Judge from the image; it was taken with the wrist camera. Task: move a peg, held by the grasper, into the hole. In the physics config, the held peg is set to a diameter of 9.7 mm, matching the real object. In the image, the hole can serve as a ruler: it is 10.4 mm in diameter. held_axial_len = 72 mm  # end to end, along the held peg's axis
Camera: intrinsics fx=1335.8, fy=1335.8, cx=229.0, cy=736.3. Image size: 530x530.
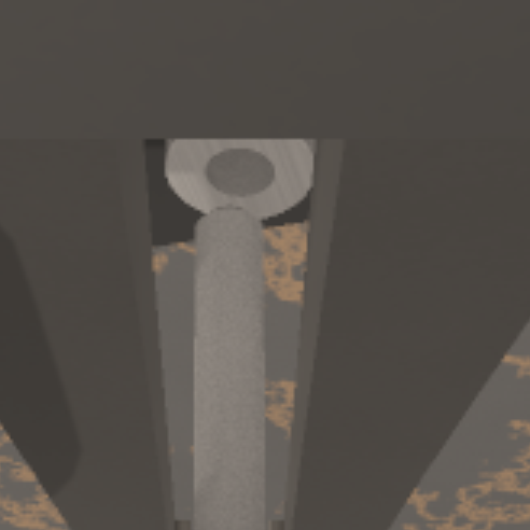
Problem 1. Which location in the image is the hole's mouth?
[240, 172]
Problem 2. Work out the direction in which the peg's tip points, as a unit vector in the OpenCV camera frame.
[0.00, -0.97, 0.25]
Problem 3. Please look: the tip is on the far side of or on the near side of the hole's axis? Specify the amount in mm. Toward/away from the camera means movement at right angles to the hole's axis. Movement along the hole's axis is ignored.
Near side, 2.9 mm
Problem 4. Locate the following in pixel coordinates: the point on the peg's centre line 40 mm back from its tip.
[229, 476]
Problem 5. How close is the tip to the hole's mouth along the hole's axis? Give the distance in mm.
10.4 mm
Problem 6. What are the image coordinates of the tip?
[229, 219]
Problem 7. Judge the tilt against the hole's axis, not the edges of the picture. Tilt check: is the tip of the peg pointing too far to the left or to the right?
left
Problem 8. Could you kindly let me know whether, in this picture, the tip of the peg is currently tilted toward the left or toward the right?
The tip is tilted toward the left.
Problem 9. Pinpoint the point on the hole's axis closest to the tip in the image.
[238, 233]
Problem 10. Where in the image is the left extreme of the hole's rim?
[205, 171]
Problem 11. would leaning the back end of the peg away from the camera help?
no
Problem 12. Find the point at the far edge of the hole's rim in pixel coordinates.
[239, 196]
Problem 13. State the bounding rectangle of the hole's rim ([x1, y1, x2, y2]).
[205, 148, 275, 196]
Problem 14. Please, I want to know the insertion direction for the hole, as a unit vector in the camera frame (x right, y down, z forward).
[0.03, -0.96, 0.28]
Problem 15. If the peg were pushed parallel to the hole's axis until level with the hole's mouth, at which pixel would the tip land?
[231, 158]
